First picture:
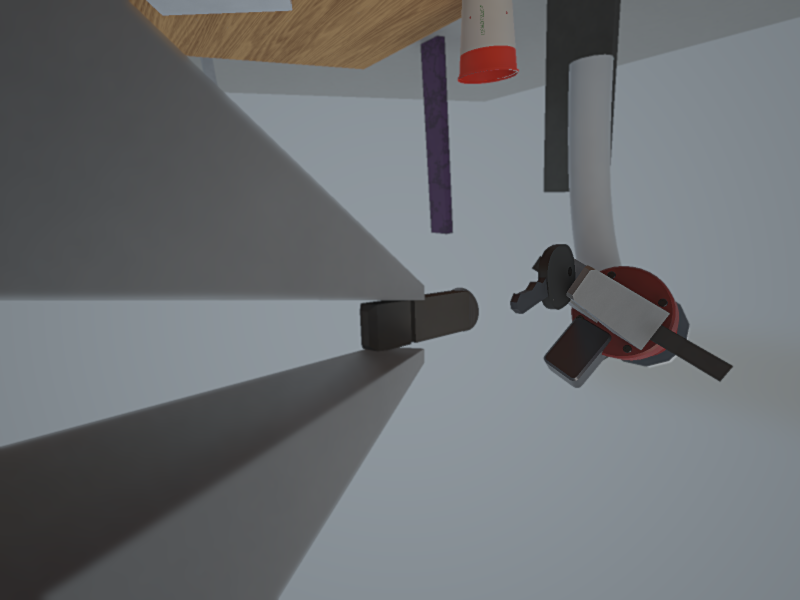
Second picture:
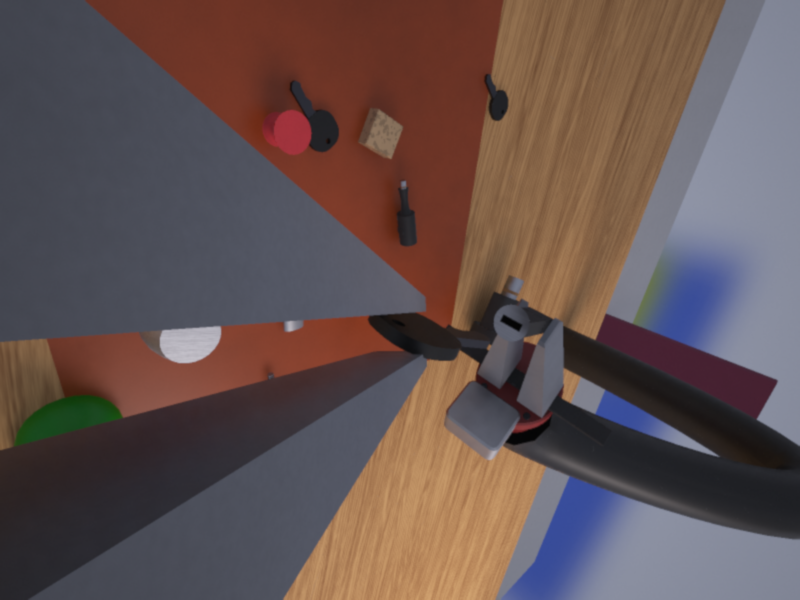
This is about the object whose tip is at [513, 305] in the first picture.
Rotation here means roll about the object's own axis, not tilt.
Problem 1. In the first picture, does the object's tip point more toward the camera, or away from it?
Toward
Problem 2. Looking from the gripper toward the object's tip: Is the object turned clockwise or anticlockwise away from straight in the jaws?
Clockwise
